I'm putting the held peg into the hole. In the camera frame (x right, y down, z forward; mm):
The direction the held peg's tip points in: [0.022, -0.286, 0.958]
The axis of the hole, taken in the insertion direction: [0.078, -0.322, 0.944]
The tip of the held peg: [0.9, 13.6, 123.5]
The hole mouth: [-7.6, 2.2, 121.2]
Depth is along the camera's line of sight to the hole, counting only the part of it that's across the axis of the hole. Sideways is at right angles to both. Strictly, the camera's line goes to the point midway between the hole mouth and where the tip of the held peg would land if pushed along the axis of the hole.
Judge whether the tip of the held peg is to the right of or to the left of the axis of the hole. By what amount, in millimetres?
right, 11 mm
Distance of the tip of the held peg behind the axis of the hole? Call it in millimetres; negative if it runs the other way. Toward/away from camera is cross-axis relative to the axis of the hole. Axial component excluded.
9
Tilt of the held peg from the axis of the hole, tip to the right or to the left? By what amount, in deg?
left, 3 deg
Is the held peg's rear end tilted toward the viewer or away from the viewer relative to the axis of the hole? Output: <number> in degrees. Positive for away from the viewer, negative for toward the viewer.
-3
